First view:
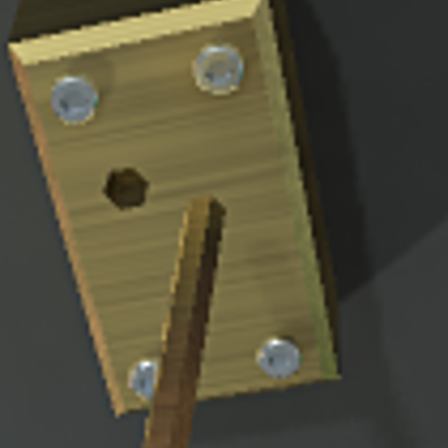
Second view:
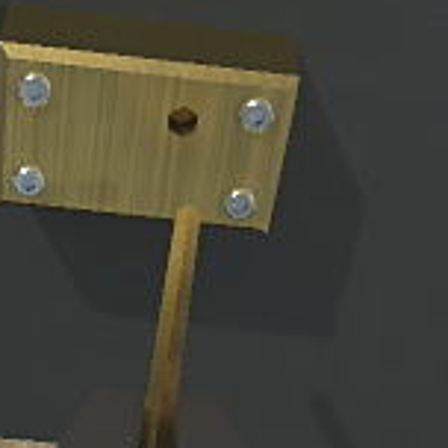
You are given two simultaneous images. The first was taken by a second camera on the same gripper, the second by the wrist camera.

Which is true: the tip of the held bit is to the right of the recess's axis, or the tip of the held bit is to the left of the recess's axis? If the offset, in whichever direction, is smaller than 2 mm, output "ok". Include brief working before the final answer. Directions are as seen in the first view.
Tip at (205, 210), recess at (126, 188)
Gap along the axis ≈ 11.0 mm
Pushed straight in, it lands at (211, 153)
Its miss has a component of 79.5 px right
Scale that way ≈ 10.01 px/mm
Offset = 79.5 / 10.01 = 7.9 mm
Answer: Right
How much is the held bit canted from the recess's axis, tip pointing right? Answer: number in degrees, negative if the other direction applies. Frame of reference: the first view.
2
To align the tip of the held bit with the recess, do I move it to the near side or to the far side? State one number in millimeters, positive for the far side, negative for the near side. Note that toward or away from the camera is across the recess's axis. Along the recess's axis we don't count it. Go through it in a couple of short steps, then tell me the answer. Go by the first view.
The first view: tip at (205, 210), recess at (126, 188)
The second view: tip at (188, 216), recess at (182, 122)
Let g be the gap along the axis, d the offset away from the first view's camera, and s the offset to the right in the first view
s ≈ 7.9 mm
In the first view it looks 0.7 mm out along the axis: 0.49 g + 0.87 d - 0.04 s = 0.7
In the second view it looks 13.1 mm out along the axis: 0.42 g - 0.45 d + 0.79 s = 13.1
Solving: g = 11.0 mm, d = -5.0 mm
Answer: 5.0
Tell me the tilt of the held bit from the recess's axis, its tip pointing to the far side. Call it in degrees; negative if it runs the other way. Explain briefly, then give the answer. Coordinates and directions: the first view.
Tip at (205, 210)
20 mm back along its center line: (182, 349)
If it were straight, that would be at (193, 329)
The difference has a component of 21.7 px to the far side
At about 9.94 px/mm, that's 21.7 / 9.94 = 2.2 mm
Its rear end leans asin(2.2 / 20) = 6° that way, so its tip points to the near side
Answer: -6
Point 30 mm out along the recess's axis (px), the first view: (99, 359)
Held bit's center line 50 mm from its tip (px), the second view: (161, 400)
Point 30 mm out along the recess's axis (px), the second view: (186, 224)
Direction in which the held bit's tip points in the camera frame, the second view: [0.10, -0.61, 0.78]
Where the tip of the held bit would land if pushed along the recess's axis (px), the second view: (186, 180)
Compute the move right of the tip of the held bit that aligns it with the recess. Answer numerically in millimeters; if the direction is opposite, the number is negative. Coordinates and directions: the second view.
-0.3
